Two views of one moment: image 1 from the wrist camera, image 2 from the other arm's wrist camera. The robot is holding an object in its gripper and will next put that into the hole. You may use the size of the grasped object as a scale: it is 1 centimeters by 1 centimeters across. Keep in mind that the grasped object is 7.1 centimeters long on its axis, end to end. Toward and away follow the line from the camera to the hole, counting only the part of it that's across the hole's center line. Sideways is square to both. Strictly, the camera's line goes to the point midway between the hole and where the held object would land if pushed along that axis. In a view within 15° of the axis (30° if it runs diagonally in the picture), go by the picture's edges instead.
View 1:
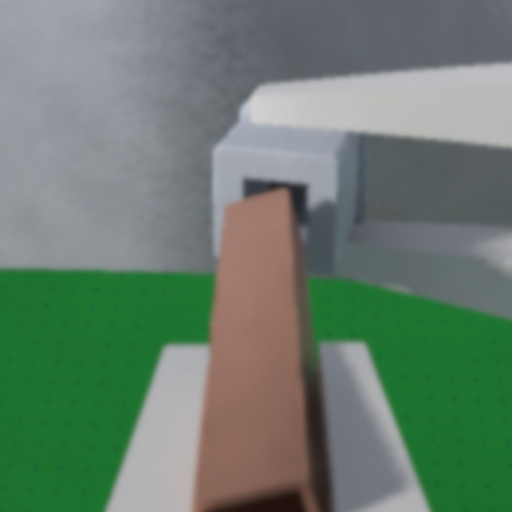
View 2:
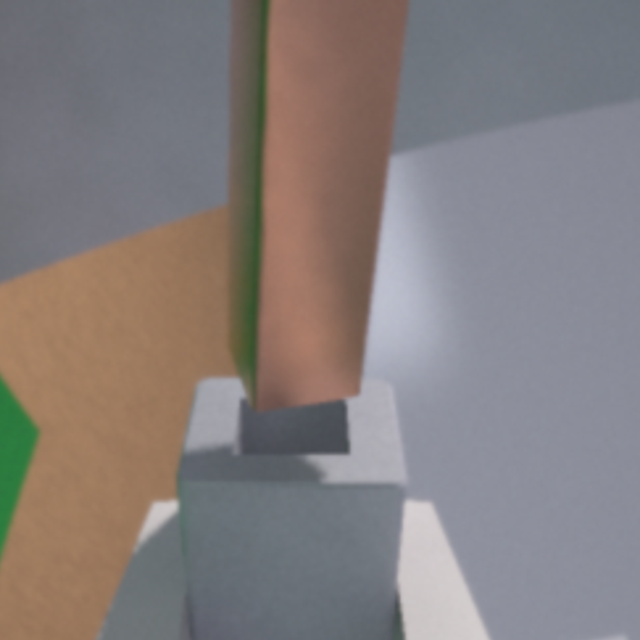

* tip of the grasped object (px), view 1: (264, 226)
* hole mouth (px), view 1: (274, 211)
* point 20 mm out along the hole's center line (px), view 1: (241, 266)
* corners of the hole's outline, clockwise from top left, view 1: (242, 177), (308, 183), (306, 245), (242, 238)
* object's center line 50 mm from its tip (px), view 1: (264, 402)
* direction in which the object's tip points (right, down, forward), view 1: [0.01, -0.53, 0.85]
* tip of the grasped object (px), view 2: (292, 368)
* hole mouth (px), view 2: (292, 425)
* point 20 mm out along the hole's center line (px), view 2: (292, 218)
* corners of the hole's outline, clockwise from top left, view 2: (240, 398), (346, 399), (350, 455), (232, 454)
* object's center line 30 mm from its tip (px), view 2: (312, 51)
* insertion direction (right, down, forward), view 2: [0.00, 0.79, 0.62]
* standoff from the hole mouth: 5.9 mm
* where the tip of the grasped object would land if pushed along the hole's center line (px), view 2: (292, 424)
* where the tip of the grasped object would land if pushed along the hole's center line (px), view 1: (273, 211)
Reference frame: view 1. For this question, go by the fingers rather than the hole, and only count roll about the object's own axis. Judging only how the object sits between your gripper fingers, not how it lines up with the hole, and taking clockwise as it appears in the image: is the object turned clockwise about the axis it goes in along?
No
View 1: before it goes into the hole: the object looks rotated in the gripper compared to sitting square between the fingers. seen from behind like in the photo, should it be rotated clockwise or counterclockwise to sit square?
clockwise
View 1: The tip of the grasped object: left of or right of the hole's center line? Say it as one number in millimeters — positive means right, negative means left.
-0.2
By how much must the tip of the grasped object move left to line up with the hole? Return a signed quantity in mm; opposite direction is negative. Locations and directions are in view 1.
-0.2
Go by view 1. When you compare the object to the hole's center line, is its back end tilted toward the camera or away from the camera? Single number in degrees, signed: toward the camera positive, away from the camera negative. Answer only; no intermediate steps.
+9
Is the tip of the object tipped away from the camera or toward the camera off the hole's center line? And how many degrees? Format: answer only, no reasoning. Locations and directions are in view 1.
away, 9°
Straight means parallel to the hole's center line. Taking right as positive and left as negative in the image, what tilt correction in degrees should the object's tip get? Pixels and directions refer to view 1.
11°
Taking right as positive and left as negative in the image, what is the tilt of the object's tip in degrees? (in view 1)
-11°
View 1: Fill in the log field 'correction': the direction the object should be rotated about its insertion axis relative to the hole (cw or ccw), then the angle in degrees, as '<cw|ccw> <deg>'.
cw 17
